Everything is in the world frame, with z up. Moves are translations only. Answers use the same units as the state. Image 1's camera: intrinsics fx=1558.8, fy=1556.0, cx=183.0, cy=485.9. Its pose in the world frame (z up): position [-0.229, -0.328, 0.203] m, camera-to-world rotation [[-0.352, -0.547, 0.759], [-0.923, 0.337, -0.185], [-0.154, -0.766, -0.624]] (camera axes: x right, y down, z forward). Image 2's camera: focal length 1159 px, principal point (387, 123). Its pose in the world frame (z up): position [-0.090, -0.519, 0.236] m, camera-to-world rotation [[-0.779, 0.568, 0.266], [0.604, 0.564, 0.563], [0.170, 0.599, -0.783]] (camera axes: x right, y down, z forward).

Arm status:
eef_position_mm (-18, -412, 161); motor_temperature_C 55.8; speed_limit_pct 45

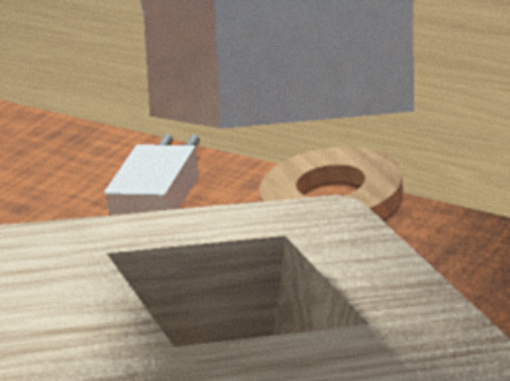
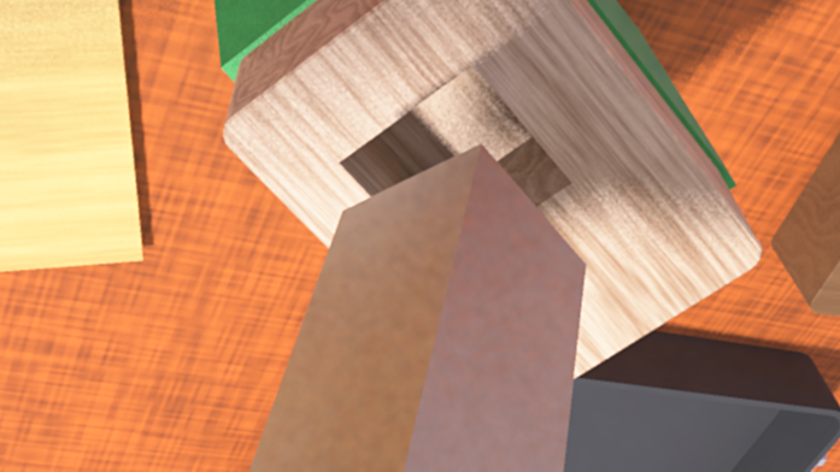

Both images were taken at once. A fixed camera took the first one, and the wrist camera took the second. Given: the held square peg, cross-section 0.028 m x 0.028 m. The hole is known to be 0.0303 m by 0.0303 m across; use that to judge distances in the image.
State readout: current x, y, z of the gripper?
(-18, -412, 161)
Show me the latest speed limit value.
45%
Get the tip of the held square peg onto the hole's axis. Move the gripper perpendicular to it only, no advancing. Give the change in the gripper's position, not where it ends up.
(1, 3, 1)
